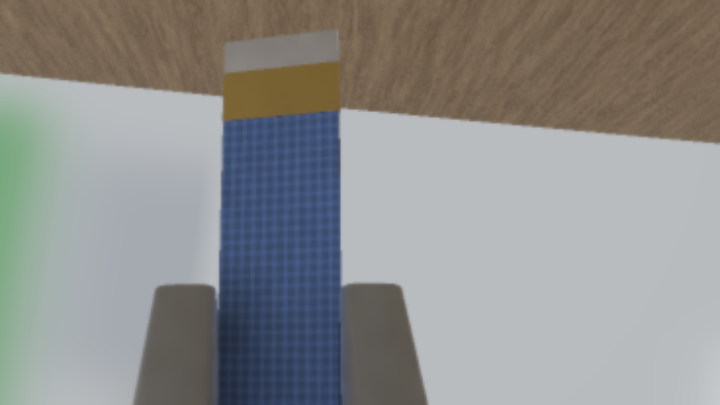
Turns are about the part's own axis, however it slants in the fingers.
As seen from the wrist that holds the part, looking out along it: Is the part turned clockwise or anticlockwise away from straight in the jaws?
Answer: anticlockwise
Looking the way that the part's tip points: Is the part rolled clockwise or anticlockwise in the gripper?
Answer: anticlockwise
